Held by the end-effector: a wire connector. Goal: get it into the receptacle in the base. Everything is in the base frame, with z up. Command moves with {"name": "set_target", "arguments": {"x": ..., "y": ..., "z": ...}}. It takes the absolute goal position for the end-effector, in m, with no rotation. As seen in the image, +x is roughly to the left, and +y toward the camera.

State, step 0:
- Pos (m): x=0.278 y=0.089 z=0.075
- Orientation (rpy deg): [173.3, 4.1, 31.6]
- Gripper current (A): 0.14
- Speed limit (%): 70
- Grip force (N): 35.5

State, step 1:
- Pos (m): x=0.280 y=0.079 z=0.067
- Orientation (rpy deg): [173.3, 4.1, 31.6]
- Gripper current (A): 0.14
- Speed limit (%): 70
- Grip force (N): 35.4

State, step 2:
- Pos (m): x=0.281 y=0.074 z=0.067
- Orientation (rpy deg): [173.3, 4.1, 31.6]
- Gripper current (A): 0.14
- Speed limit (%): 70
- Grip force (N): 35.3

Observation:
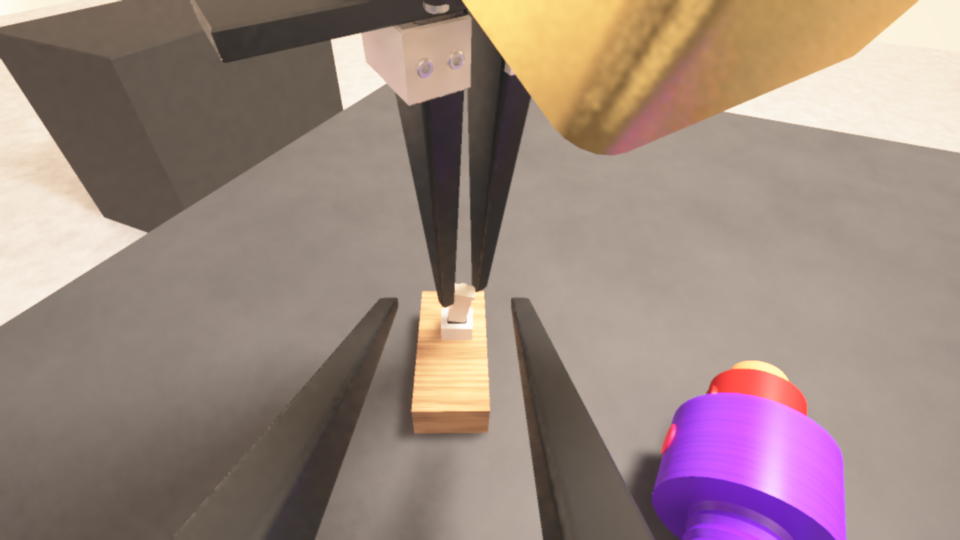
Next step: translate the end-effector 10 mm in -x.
{"name": "set_target", "arguments": {"x": 0.271, "y": 0.074, "z": 0.067}}

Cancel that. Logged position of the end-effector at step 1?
x=0.280 y=0.079 z=0.067
